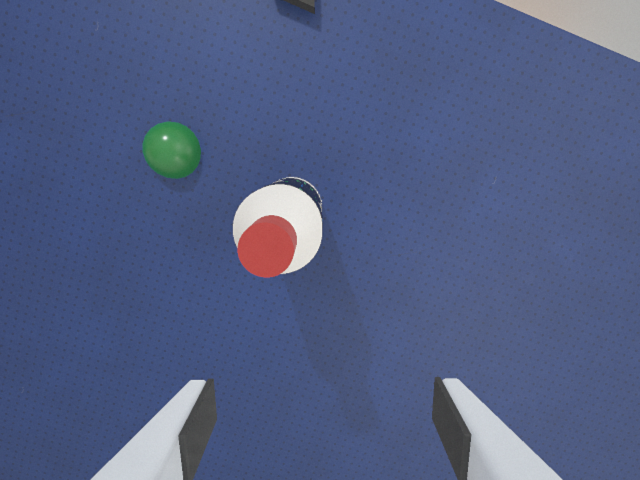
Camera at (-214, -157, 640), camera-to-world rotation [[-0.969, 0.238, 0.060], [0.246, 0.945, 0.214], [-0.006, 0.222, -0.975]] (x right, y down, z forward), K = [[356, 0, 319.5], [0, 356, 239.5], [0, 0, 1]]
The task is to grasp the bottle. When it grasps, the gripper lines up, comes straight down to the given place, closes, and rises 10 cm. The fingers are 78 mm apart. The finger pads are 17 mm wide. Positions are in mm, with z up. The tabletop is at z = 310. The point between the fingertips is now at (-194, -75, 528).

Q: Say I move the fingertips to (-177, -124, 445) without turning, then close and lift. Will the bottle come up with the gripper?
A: Yes.
